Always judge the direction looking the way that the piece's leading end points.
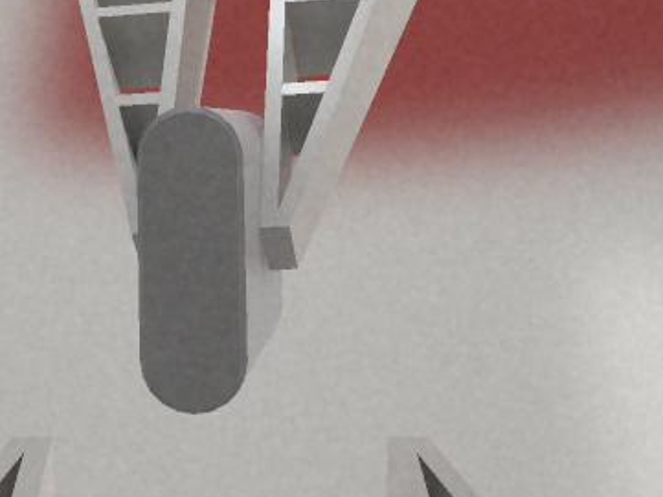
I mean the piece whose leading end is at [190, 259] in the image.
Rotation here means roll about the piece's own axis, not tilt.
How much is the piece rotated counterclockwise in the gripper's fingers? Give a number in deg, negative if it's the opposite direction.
+2
